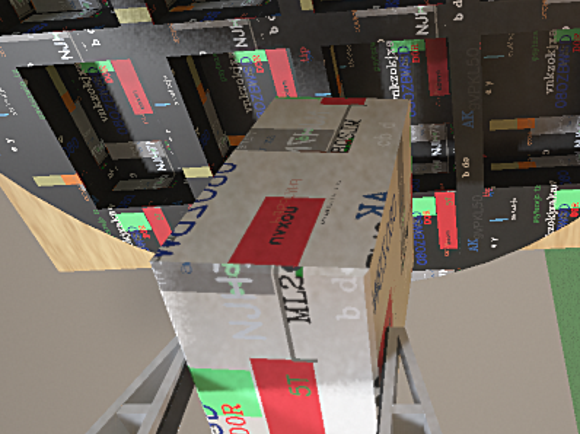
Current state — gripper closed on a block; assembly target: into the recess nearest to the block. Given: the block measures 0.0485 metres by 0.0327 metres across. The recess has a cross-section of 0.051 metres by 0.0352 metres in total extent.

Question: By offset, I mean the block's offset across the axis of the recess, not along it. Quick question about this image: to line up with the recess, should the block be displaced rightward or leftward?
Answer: It should be displaced rightward.

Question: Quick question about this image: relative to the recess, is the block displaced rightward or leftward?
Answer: It's displaced leftward.

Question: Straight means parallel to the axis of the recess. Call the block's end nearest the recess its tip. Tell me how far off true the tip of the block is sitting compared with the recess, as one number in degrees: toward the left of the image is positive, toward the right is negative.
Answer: -3.3°

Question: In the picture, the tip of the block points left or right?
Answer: right

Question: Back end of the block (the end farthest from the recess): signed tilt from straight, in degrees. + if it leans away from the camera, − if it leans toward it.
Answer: -4.1°

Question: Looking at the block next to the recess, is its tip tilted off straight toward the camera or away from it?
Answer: Its tip is tilted off away from the camera.

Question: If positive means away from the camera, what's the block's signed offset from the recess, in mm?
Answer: +4.6 mm

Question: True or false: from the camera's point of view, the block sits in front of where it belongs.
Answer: False

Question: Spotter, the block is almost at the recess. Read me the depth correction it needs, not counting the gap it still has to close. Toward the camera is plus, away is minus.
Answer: +4.6 mm

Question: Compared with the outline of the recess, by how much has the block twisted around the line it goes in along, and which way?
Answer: Clockwise, 4.2°.
